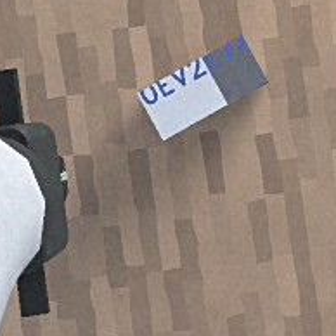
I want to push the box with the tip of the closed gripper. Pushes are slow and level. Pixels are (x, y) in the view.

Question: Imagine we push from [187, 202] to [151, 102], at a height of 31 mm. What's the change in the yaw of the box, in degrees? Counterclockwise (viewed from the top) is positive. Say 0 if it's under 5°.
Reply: -38
